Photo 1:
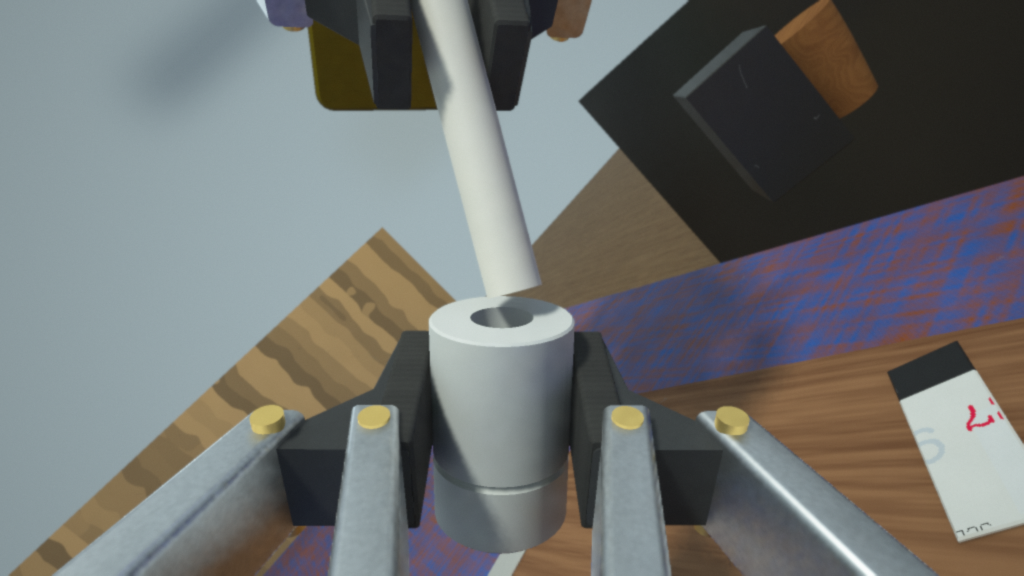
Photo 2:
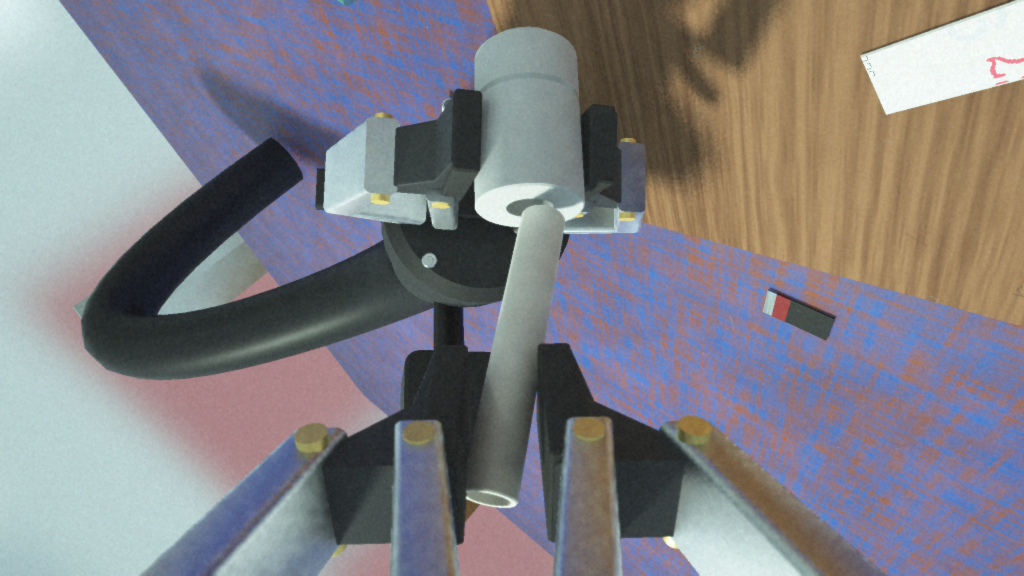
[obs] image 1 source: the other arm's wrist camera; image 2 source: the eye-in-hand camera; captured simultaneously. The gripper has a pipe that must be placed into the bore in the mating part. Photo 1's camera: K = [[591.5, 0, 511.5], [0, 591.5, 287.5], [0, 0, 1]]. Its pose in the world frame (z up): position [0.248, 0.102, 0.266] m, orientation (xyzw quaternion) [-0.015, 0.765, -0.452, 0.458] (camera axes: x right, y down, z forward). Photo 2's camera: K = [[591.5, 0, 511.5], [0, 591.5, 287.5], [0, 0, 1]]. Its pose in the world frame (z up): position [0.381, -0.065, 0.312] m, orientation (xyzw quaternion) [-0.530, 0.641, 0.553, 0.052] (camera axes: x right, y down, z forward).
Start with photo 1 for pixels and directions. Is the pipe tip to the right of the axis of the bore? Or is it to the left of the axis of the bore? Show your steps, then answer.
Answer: Leading end at [514, 291], bore at [501, 317]
Gap along the axis ≈ 3.8 mm
Pushed straight in, it lands at [514, 311]
Its miss has a component of 12.4 px right
Scale that way ≈ 5.78 px/mm
Offset = 12.4 / 5.78 = 2.1 mm
Answer: right

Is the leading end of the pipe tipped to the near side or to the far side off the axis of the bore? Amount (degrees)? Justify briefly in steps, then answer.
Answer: If it were straight, the pipe would be seen about 73° from end-on
It's seen about 88° from end-on
Its back end leans 88 - 73 = 15° to the far side, so its leading end points to the near side
Answer: 15° to the near side

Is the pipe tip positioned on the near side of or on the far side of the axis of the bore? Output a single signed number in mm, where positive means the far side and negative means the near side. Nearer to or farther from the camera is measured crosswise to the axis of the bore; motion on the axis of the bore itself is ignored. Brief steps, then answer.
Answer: Photo 1: leading end at [514, 291], bore at [501, 317]
Photo 2: leading end at [543, 219], bore at [529, 208]
Let g be the gap along the axis, d the offset away from photo 1's camera, and s the offset to the right in photo 1
s ≈ 2.2 mm
In photo 1 it looks 4.5 mm out along the axis: 0.94 g + 0.33 d = 4.5
In photo 2 it looks 2.6 mm out along the axis: 0.92 g - 0.37 d + 0.11 s = 2.6
Solving: g = 3.8 mm, d = 3.0 mm
Answer: 3.0
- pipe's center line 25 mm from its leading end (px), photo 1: [477, 151]
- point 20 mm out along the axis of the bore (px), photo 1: [502, 199]
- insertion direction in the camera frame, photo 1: [-0.01, 0.96, 0.29]
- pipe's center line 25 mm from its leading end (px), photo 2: [524, 316]
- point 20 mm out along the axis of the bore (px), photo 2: [532, 294]
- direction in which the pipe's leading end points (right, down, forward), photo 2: [0.18, -0.82, 0.54]
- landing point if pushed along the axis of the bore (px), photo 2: [542, 203]

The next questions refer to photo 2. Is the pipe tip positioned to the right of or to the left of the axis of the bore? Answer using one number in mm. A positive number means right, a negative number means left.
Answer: 2.9

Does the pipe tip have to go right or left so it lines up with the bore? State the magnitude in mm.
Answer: 2.9 mm left
